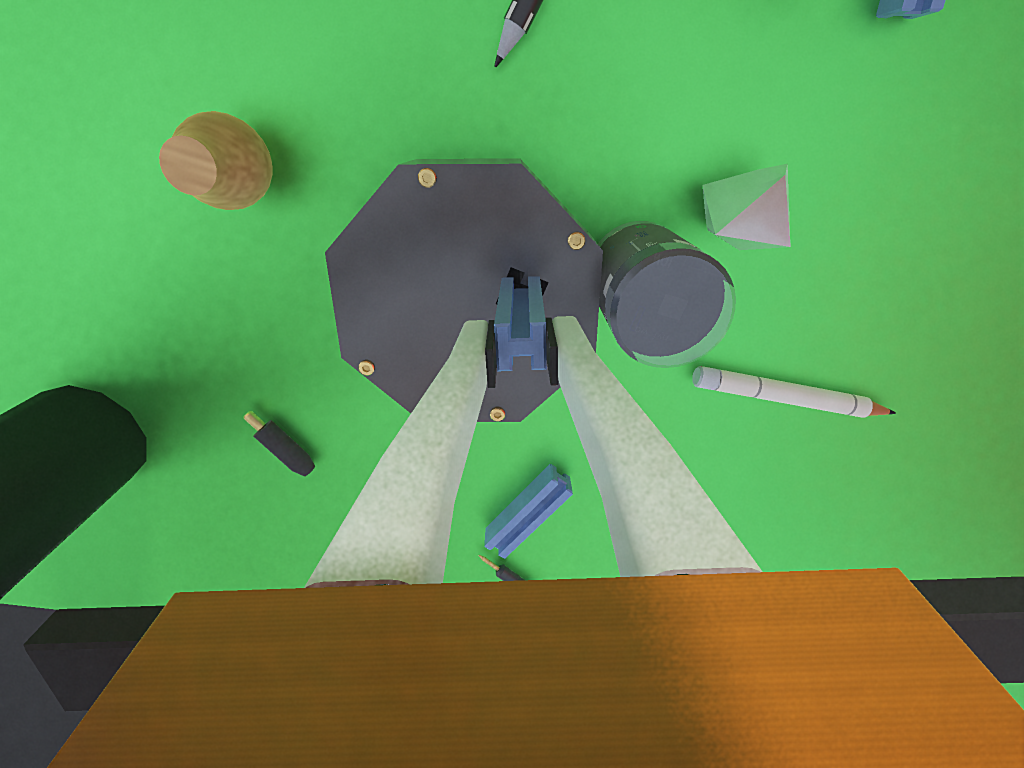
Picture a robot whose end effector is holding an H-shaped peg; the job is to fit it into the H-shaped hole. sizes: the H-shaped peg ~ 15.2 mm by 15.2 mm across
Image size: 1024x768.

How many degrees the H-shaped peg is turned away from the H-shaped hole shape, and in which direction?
25° counterclockwise
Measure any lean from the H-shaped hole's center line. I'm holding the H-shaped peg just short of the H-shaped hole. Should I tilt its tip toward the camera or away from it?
Toward the camera.
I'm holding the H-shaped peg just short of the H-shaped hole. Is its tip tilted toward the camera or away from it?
Away from the camera.
